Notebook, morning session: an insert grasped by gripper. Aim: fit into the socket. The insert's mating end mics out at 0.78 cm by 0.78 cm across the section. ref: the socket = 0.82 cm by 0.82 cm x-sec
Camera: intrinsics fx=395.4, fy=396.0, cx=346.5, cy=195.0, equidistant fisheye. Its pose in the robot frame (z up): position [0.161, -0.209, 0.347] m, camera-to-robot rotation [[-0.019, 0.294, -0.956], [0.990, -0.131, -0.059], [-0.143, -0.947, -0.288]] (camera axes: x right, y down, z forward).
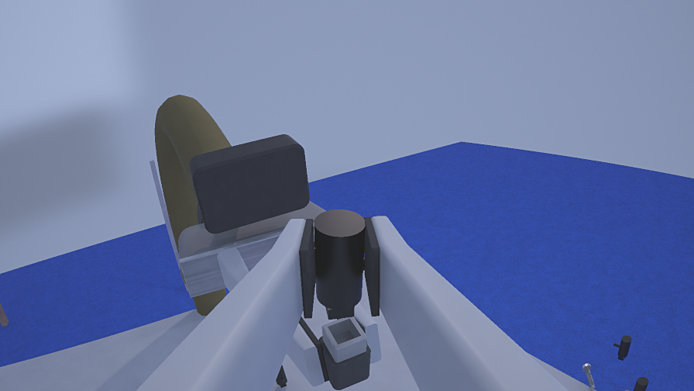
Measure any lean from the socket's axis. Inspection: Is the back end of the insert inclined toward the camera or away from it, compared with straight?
The back end is inclined 5° away from the camera.
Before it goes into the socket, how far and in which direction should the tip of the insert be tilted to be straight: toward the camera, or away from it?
5° away from the camera
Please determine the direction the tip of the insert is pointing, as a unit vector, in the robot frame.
[-0.16, -0.16, -0.97]
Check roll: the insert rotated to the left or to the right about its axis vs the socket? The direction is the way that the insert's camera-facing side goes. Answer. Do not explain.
Left
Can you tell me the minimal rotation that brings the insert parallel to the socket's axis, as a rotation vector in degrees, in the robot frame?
[1, 5, -1]
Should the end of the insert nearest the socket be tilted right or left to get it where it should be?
right
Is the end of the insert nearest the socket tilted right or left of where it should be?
left
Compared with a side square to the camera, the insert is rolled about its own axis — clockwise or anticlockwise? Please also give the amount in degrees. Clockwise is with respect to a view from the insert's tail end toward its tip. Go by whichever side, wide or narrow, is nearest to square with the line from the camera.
11 degrees anticlockwise
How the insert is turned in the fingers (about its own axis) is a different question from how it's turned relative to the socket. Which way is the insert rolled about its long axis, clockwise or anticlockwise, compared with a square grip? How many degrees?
9 degrees anticlockwise
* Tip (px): (338, 310)
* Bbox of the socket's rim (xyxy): [327, 318, 361, 344]
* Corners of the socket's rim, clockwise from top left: (327, 326), (349, 318), (361, 335), (338, 344)
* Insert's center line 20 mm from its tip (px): (339, 257)
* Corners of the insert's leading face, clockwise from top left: (324, 303), (348, 300), (354, 317), (328, 320)
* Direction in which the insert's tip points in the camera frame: [-0.02, 0.89, 0.45]
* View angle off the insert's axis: 47 degrees
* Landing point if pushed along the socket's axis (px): (339, 331)
